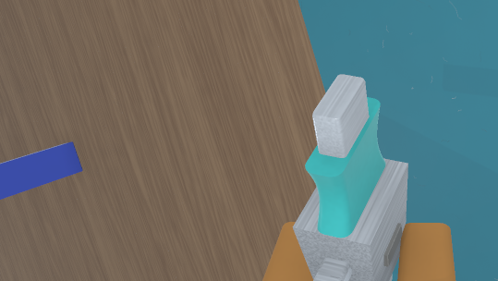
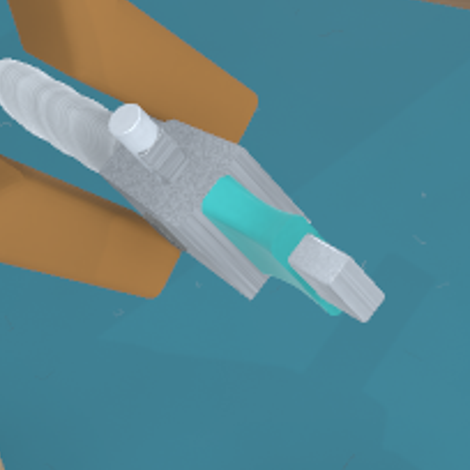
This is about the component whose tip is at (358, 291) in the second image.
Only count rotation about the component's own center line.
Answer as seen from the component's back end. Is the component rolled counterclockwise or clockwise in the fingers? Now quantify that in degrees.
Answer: 15 deg counterclockwise
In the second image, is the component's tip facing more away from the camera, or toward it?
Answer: toward
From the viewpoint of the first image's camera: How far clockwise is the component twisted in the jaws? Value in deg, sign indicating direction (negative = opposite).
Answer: 15
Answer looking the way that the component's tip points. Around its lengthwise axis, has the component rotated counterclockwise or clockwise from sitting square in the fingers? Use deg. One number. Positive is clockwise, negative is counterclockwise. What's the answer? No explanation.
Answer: -15
